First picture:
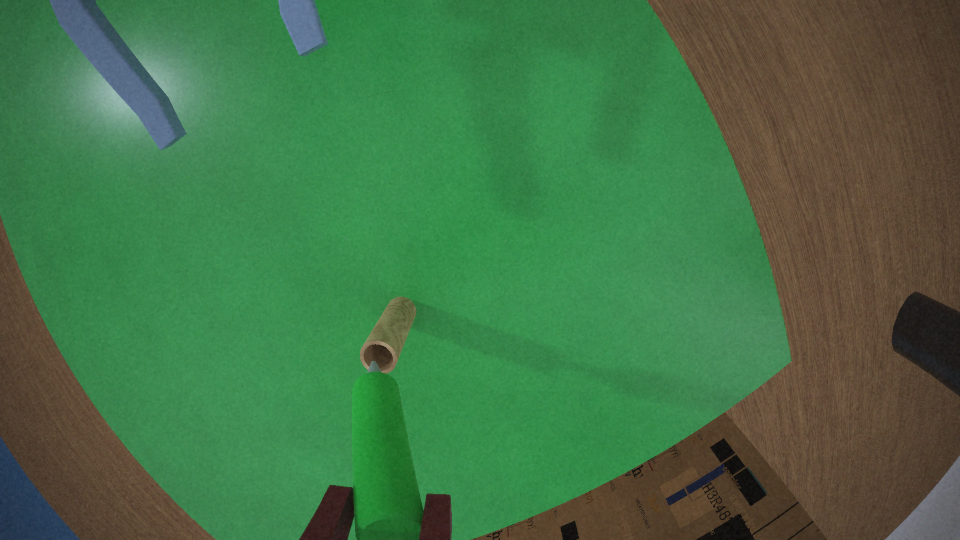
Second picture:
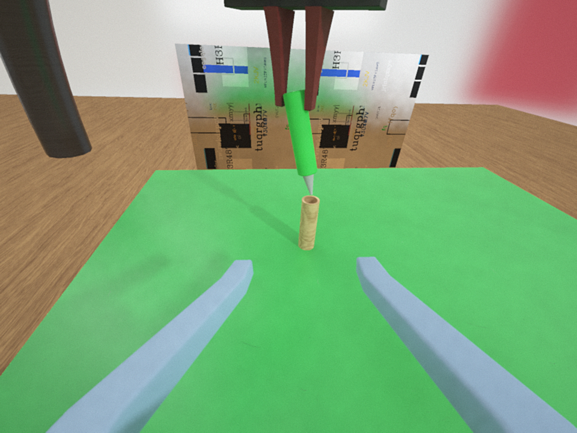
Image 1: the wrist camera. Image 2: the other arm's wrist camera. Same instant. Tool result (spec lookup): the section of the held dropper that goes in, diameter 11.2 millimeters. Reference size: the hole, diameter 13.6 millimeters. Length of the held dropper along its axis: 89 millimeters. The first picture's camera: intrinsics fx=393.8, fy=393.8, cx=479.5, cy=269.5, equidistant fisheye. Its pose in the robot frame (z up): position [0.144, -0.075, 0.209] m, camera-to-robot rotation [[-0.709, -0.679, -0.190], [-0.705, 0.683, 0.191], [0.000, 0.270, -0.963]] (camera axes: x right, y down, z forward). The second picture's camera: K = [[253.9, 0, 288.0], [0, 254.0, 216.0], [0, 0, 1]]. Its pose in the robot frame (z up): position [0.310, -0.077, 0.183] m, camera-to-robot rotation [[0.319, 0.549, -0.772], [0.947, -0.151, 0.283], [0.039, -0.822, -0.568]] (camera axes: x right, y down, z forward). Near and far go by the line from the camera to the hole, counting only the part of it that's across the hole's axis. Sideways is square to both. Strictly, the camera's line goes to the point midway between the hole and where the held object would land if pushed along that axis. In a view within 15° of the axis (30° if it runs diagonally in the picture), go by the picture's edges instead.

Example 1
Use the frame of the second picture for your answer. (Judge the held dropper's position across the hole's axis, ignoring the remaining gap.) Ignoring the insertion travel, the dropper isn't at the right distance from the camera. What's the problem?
It's too close to the camera.
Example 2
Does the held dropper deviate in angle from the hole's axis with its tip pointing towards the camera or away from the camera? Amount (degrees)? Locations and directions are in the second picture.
7° towards
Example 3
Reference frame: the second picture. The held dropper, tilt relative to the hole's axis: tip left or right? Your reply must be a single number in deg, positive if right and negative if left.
14
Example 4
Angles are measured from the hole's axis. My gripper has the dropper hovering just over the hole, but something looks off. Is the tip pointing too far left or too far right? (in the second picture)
Too far right.
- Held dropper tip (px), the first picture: x=373, y=363
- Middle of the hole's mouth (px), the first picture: x=378, y=357
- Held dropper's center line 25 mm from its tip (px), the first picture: x=376, y=395
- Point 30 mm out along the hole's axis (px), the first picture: x=360, y=394
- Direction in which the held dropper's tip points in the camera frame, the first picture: [-0.27, -0.28, 0.92]
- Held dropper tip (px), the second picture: x=311, y=194
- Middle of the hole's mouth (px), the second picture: x=310, y=199
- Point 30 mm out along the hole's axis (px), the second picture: x=313, y=171
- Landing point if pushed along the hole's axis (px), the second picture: x=310, y=200
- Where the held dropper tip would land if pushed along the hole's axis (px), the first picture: x=377, y=355
